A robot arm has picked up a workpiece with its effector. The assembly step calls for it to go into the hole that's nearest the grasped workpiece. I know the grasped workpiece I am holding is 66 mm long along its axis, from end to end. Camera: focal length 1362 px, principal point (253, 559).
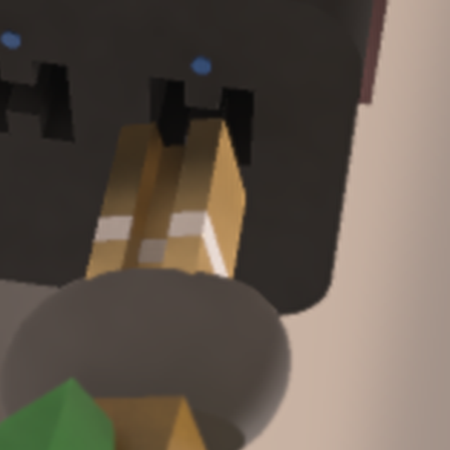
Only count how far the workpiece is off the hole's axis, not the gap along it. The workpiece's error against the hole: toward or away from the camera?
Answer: Toward

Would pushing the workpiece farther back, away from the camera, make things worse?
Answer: No

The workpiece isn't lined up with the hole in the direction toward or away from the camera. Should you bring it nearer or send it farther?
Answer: Farther

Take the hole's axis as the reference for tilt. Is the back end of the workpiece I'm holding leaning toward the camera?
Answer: Yes.

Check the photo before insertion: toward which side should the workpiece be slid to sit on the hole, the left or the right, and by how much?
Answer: The right, 0.8 mm

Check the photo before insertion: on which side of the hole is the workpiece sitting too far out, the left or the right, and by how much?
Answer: The left, 0.8 mm

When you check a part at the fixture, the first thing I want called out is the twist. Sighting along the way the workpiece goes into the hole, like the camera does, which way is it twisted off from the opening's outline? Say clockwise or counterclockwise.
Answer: counterclockwise

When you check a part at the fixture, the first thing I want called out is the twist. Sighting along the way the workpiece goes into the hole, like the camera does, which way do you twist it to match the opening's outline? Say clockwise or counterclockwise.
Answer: clockwise

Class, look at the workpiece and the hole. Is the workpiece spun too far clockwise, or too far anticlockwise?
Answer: anticlockwise
